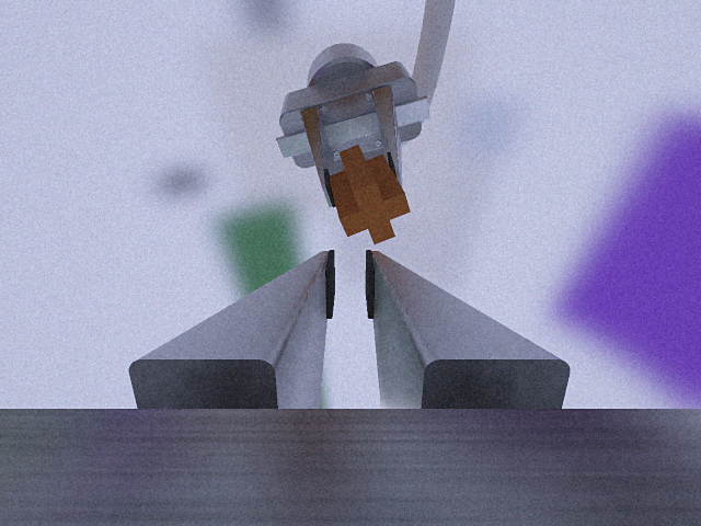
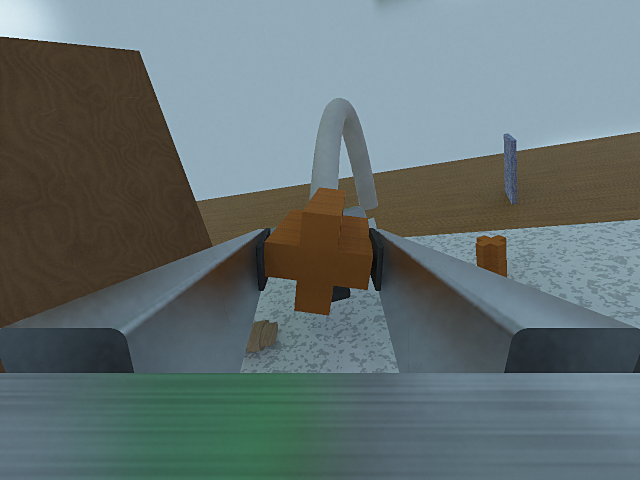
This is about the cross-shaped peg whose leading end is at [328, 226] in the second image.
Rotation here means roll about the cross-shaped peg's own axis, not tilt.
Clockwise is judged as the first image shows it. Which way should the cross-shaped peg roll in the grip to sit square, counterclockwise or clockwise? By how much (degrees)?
5.7° clockwise
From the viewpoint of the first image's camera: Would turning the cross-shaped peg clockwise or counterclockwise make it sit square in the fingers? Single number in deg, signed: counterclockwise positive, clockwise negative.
-5.7
